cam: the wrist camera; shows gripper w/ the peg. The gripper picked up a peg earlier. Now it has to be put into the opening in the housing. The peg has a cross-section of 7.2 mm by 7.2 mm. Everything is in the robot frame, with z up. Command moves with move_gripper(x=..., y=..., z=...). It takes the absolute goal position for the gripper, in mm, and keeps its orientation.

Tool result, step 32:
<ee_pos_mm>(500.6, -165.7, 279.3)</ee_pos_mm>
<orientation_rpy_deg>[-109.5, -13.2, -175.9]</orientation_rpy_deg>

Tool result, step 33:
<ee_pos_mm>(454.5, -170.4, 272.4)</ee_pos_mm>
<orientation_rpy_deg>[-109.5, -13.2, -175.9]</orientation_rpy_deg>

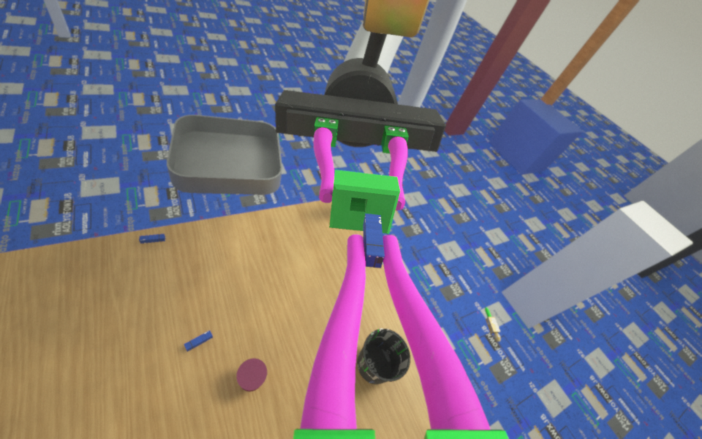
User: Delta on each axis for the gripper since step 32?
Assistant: (-46.1, -4.7, -6.9)
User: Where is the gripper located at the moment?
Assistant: (454.5, -170.4, 272.4)
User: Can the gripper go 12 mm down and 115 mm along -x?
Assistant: move_gripper(x=339.5, y=-170.4, z=260.4)
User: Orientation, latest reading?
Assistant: [-109.5, -13.2, -175.9]
